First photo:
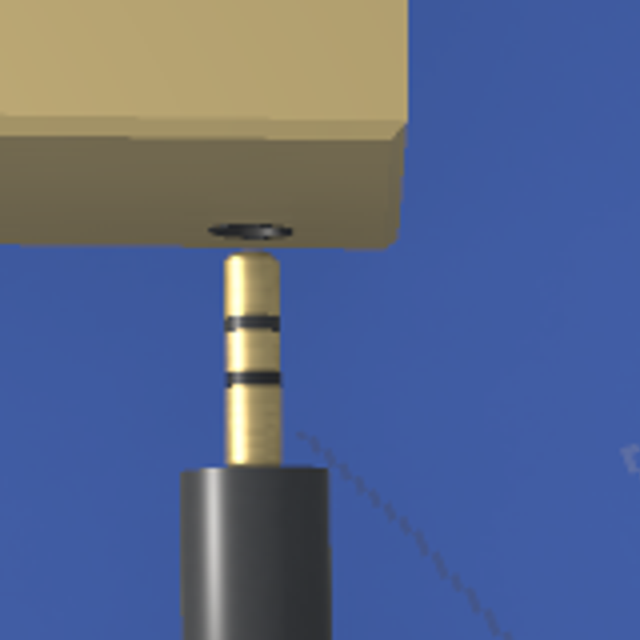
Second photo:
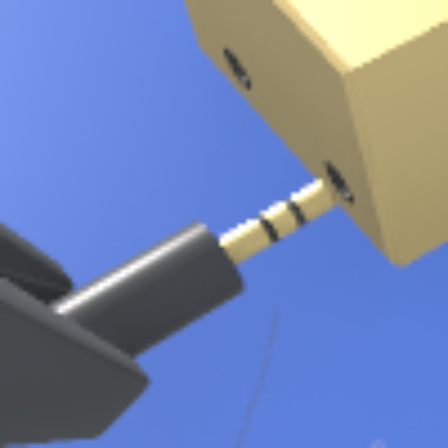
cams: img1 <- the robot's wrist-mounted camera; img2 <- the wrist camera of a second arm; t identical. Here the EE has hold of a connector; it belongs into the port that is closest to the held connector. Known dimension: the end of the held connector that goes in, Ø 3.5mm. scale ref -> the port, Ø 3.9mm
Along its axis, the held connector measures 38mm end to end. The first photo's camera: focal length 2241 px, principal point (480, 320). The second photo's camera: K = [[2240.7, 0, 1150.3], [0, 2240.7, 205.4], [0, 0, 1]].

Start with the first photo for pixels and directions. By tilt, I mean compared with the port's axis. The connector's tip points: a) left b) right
a
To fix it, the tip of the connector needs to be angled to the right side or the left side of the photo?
It needs to be angled to the right side.
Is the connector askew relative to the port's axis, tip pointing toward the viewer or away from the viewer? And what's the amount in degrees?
0 degrees
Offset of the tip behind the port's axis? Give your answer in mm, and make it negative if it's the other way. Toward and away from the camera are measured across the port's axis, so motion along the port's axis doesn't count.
0.6
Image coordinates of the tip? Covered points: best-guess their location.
(251, 253)
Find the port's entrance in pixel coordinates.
(251, 231)
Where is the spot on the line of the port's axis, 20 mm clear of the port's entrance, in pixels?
(245, 545)
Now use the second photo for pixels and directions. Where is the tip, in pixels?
(329, 191)
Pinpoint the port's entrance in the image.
(339, 182)
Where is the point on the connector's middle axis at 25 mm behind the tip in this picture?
(128, 310)
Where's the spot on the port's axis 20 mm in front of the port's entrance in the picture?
(177, 272)
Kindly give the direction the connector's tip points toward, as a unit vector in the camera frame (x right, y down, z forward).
[0.69, -0.52, 0.50]
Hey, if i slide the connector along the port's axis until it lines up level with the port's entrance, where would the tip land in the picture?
(340, 185)
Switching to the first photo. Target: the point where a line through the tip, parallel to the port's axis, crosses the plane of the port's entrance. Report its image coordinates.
(251, 232)
